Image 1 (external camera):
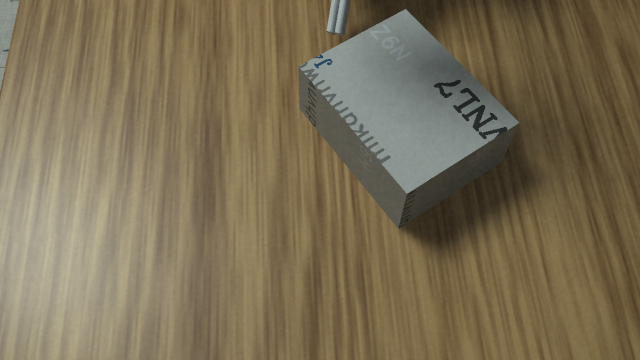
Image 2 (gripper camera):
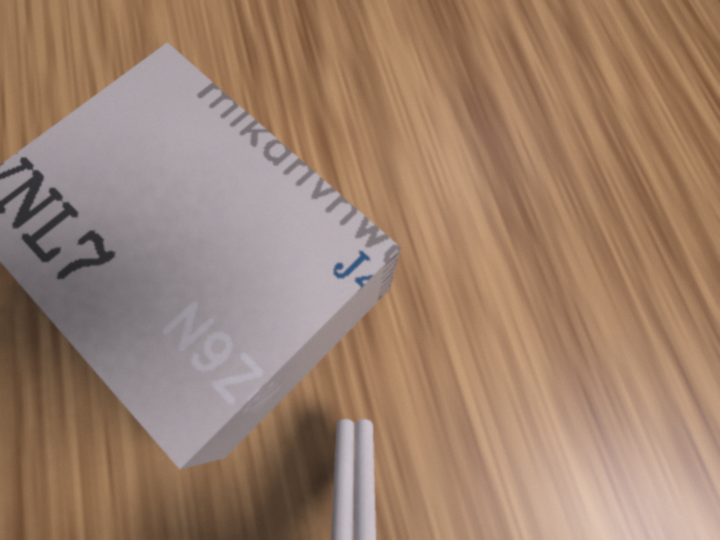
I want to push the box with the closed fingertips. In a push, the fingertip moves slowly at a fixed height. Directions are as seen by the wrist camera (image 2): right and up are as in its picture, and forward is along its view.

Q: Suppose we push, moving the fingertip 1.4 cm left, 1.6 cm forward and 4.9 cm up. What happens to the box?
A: It slides, and turns counterclockwise by about 25° (seen from above).
